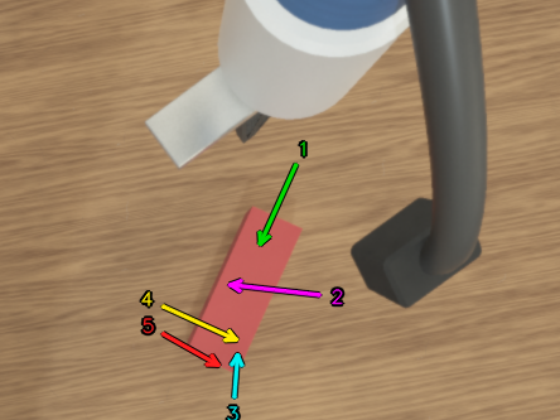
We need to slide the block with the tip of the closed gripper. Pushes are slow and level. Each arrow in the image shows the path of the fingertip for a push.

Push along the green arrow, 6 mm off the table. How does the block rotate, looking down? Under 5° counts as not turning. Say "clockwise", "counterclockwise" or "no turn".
no turn
